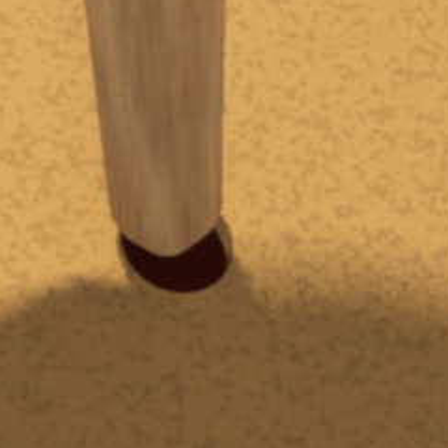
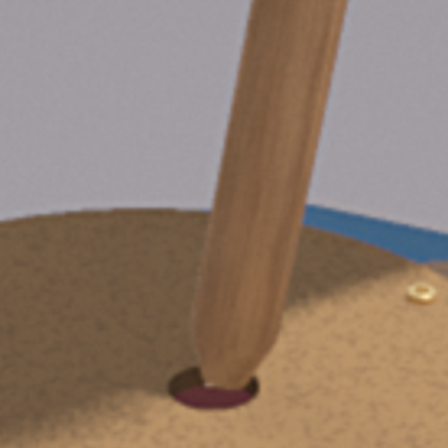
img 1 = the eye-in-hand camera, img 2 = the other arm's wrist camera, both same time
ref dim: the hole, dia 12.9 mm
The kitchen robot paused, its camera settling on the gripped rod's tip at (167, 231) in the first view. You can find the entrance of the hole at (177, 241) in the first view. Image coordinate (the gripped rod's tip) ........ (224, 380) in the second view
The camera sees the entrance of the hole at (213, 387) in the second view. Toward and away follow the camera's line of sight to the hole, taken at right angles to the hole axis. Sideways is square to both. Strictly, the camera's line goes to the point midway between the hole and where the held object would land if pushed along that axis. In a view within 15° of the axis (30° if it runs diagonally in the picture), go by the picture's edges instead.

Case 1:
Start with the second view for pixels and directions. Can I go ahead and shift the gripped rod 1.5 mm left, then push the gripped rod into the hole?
Not yet. Swing the gripped rod's rear end 11° left and 8° towards the camera, pivoting on its tip. Then make that move, and slide it straight in.
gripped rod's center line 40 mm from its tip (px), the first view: (155, 17)
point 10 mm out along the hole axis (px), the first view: (198, 197)
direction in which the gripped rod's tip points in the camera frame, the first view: [0.00, 0.50, 0.87]
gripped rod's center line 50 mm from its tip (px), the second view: (294, 28)
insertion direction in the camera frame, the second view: [0.01, 0.82, 0.57]
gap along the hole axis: 0.9 mm
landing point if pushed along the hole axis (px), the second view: (224, 385)
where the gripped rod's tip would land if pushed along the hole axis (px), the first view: (165, 235)
